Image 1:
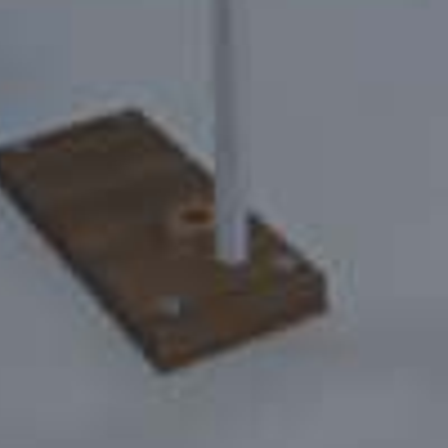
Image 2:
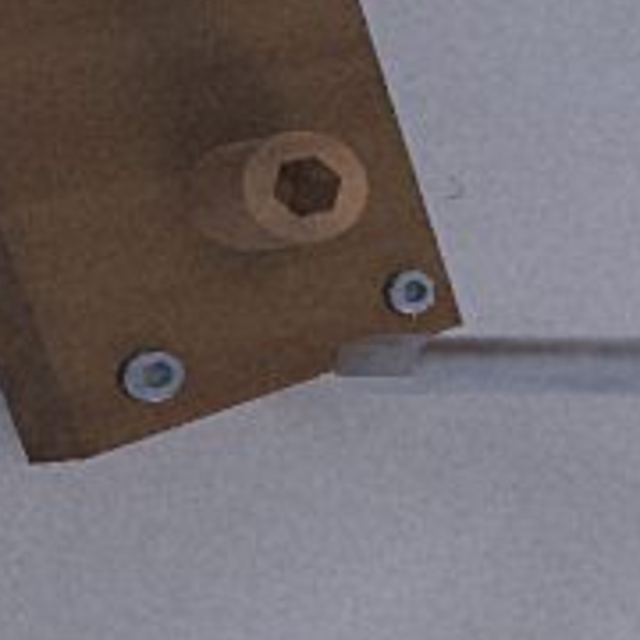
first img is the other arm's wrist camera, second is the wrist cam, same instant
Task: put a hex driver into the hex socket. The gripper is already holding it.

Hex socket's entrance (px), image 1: (195, 217)
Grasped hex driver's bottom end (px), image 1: (232, 255)
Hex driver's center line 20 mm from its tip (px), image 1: (231, 161)
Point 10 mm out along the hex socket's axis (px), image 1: (190, 170)
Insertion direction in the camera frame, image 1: [0.04, 0.88, 0.47]
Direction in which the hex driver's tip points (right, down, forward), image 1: [-0.03, 0.84, 0.55]
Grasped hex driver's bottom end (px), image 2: (361, 363)
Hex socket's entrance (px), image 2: (307, 186)
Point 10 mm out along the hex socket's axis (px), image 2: (382, 174)
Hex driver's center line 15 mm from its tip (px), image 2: (483, 365)
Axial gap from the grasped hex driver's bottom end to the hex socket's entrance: 1.5 mm
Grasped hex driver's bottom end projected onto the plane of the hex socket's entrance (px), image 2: (350, 365)
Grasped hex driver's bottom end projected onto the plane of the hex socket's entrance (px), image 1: (233, 262)
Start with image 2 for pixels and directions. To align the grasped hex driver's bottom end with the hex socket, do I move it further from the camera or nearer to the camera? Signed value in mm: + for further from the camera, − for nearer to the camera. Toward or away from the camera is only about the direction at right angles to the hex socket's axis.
-1.4
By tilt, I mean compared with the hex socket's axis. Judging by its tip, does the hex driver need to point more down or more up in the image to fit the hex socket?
down
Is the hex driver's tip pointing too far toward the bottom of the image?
No
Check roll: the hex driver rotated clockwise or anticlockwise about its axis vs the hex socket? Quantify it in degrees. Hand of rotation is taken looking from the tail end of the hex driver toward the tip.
2° anticlockwise
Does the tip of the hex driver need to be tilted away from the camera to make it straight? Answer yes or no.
yes
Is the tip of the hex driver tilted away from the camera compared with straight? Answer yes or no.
no
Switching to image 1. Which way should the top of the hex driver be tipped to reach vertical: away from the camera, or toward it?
away
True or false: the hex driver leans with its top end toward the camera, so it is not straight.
True
